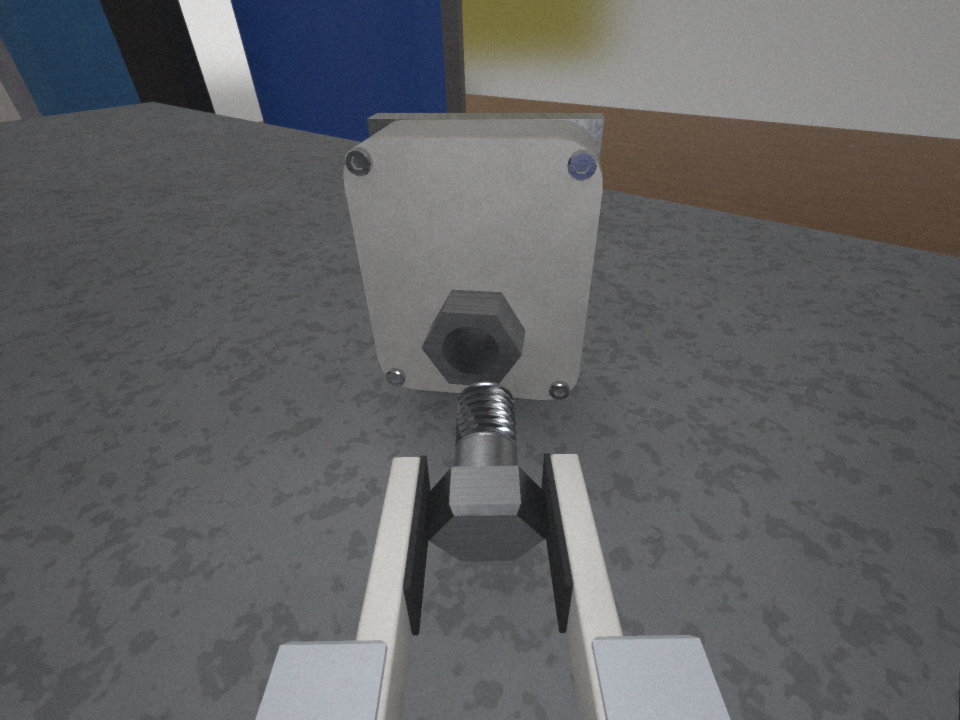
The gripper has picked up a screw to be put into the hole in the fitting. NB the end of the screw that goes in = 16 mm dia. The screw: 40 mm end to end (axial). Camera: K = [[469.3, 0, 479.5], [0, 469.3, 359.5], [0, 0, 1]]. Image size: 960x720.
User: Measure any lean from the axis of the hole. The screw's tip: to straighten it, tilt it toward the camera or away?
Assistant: Away, by 5.1°.
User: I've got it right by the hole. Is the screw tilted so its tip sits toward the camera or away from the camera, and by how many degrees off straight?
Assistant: Tip toward the camera, 5.1°
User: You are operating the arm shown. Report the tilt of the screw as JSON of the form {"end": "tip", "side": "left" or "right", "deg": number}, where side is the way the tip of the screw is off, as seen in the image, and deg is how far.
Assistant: {"end": "tip", "side": "left", "deg": 9.8}
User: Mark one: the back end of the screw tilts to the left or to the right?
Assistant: right
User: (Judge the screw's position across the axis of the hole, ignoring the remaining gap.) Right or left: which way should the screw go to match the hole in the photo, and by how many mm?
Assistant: Left, 7.4 mm
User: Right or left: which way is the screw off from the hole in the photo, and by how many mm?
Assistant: Right, 7.4 mm
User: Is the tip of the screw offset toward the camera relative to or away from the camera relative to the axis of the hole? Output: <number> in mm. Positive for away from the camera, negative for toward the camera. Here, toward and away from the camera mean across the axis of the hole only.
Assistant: 8.5
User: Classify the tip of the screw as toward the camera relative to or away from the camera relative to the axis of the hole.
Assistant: Away
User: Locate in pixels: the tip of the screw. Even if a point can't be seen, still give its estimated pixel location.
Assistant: (485, 399)
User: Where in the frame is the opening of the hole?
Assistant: (470, 351)
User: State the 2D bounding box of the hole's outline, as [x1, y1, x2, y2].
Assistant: [442, 326, 499, 374]
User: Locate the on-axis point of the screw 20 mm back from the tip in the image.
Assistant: (486, 460)
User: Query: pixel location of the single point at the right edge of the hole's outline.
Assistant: (499, 358)
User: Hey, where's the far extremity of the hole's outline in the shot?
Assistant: (465, 373)
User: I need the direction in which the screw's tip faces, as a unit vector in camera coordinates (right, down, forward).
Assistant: [0.00, -0.69, 0.72]
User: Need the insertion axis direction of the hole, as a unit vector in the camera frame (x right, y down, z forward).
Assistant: [0.16, -0.60, 0.79]
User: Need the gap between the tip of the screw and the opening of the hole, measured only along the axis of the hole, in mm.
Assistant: 8.4
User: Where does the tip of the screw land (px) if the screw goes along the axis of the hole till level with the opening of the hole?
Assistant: (489, 380)
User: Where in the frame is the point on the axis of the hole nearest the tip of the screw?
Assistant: (465, 369)
